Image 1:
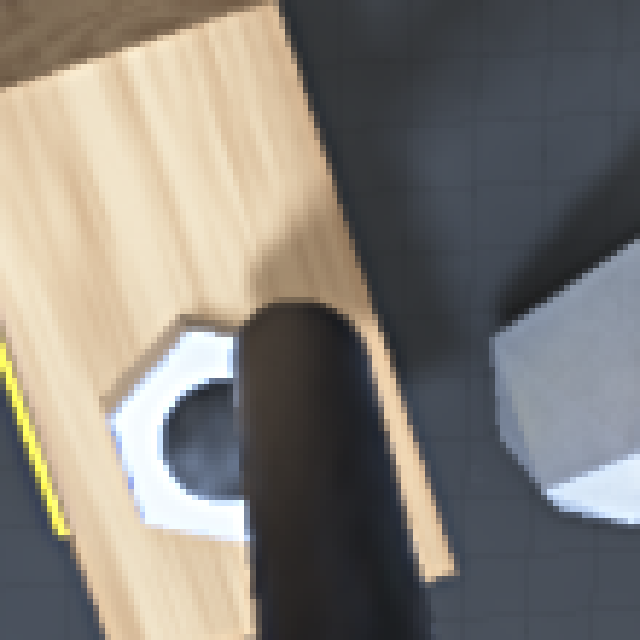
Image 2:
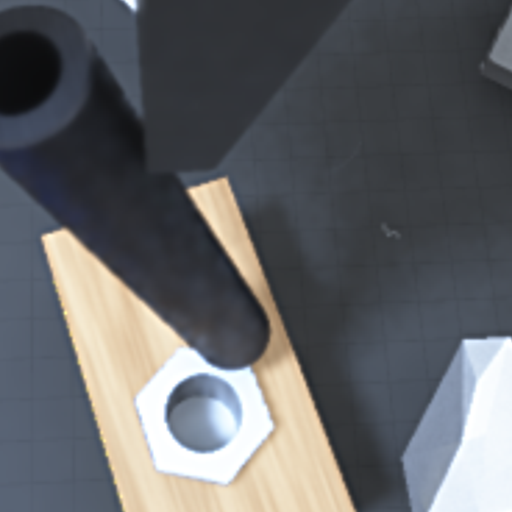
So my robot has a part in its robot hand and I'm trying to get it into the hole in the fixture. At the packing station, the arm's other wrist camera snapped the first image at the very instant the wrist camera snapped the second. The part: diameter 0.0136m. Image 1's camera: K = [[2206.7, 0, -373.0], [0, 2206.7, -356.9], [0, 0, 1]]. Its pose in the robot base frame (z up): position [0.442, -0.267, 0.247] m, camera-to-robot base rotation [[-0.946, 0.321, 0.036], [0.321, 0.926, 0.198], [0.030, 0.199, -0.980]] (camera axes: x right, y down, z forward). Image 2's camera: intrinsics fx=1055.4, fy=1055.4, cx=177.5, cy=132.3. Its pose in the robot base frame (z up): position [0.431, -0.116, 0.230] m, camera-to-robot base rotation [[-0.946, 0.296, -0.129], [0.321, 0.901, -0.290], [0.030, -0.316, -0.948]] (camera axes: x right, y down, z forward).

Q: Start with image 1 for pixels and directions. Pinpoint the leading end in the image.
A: [300, 364]
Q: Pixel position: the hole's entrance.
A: [225, 440]
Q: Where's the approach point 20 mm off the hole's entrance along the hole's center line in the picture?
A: [281, 539]
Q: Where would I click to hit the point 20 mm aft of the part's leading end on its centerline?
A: [316, 458]
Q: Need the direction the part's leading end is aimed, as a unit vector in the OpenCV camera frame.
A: [0.23, -0.11, 0.97]
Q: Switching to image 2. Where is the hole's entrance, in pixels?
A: [203, 413]
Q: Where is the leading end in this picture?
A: [231, 331]
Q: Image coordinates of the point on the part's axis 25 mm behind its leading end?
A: [201, 295]
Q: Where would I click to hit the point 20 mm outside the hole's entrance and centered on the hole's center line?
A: [206, 393]
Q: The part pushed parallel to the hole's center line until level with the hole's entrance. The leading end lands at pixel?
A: [229, 342]
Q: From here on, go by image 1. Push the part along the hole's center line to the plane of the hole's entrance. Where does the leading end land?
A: [274, 327]
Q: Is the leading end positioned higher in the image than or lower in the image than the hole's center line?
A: Higher
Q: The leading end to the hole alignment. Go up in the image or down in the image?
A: Down
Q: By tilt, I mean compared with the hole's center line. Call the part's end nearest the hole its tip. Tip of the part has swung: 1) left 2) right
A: 2
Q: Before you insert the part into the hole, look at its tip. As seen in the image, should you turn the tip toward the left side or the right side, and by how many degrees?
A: The left side, 13 degrees
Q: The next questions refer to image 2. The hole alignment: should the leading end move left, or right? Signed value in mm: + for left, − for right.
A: 4.7
